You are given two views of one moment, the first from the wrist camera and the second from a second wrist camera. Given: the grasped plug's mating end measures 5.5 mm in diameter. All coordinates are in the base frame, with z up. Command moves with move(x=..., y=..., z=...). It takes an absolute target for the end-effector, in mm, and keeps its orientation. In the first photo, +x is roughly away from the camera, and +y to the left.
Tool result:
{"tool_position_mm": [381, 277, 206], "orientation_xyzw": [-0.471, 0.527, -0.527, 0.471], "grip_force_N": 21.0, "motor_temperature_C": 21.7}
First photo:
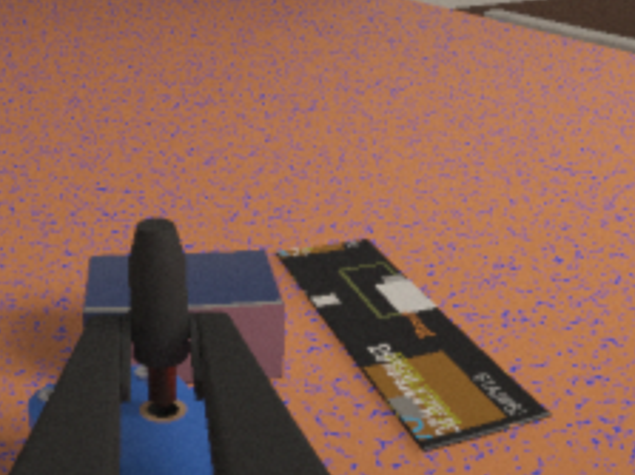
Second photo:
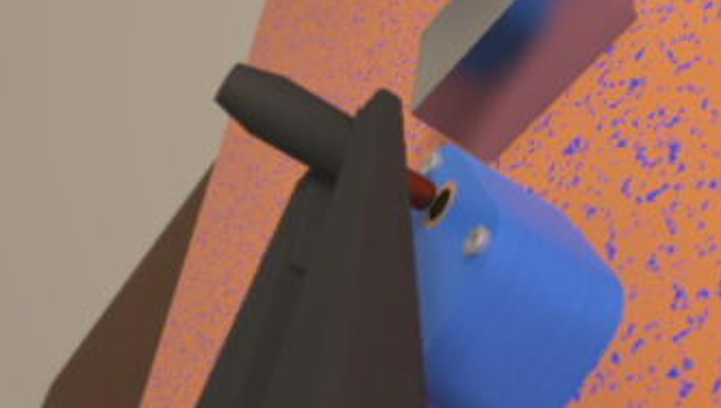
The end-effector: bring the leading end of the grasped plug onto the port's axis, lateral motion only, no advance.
move(x=381, y=277, z=206)
